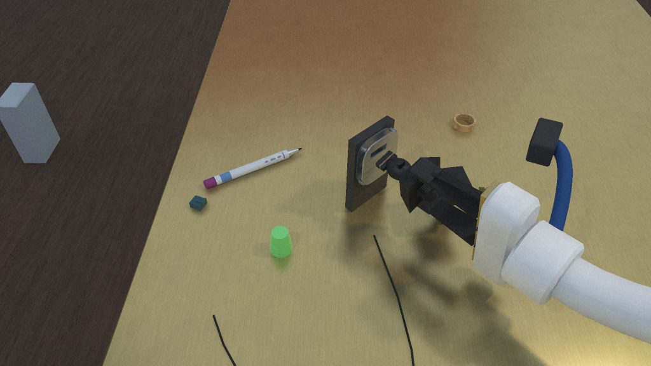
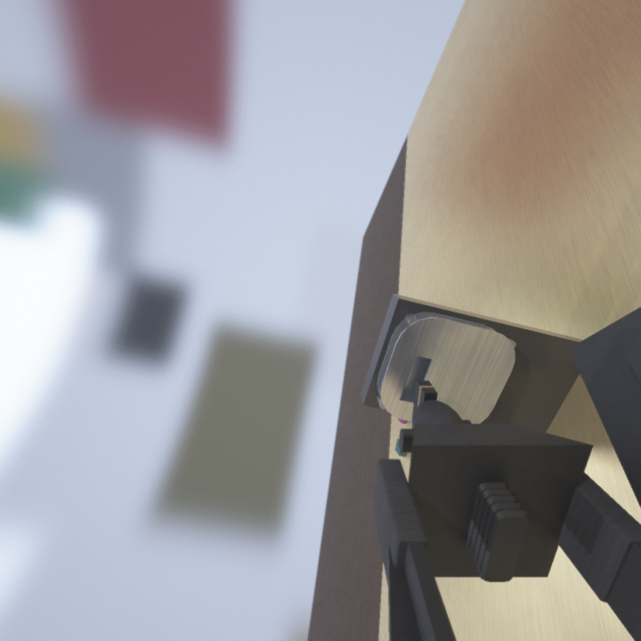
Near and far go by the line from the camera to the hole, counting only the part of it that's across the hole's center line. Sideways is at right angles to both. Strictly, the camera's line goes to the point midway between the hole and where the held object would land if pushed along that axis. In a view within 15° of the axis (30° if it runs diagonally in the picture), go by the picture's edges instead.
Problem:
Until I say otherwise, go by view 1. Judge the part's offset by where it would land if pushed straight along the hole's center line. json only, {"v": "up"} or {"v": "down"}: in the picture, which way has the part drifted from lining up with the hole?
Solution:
{"v": "down"}

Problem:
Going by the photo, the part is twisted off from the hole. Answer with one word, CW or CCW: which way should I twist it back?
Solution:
CW

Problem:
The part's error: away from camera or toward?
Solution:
Toward the camera.

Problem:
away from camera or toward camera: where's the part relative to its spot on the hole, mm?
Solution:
toward camera, 3.4 mm

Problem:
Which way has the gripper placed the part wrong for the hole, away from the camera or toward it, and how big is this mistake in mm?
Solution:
Toward the camera, 3.4 mm.
